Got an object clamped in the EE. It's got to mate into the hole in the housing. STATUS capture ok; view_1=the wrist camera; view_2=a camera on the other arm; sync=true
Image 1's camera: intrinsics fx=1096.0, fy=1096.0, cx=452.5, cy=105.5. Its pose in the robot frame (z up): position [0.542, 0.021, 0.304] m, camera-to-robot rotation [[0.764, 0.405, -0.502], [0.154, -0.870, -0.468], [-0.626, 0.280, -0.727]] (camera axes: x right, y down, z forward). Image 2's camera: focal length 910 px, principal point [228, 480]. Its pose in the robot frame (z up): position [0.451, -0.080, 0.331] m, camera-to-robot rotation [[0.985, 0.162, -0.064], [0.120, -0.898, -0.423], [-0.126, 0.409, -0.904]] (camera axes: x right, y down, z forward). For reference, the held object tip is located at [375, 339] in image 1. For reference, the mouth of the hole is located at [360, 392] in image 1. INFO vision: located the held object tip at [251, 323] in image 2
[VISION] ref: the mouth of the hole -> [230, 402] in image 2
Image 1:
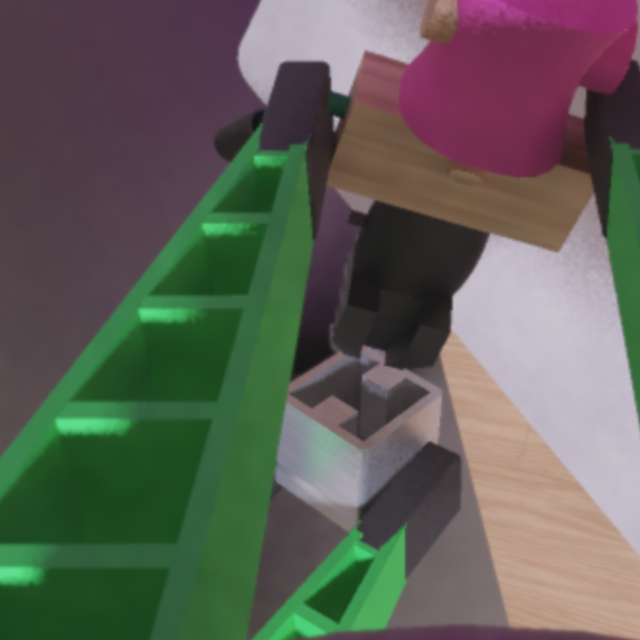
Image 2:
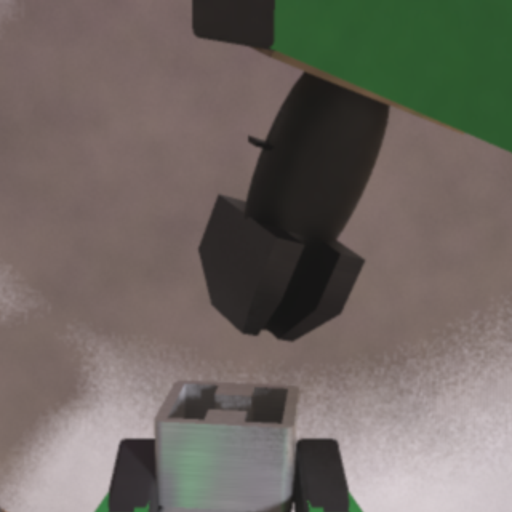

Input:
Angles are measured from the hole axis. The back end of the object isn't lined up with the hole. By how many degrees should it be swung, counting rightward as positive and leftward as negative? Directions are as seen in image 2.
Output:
-20°
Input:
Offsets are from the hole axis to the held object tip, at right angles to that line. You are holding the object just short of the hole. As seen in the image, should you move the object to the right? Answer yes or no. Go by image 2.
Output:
No
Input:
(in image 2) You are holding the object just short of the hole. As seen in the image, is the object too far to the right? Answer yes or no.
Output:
Yes
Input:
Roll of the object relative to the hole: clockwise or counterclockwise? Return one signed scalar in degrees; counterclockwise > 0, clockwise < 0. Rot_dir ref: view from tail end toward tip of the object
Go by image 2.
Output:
38
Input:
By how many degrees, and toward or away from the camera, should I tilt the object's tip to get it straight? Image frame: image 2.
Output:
4 degrees, toward the camera.
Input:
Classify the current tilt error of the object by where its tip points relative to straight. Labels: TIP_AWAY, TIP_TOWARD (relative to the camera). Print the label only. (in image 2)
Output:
TIP_AWAY
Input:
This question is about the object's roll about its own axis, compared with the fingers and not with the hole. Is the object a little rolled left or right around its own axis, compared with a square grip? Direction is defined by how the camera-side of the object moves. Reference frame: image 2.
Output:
left
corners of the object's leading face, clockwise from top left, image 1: [351, 309], [405, 324], [400, 369], [343, 354]
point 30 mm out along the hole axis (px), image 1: [367, 268]
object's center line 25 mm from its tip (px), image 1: [414, 256]
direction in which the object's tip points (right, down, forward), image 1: [-0.33, 0.74, 0.59]
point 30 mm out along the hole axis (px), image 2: [232, 241]
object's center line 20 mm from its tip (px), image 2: [294, 219]
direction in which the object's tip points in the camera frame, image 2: [-0.36, 0.82, 0.44]
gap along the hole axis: 15.6 mm
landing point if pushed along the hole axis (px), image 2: [249, 404]
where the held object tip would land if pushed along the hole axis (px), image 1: [371, 402]
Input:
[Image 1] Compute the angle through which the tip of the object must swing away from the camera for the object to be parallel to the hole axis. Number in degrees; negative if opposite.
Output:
-15
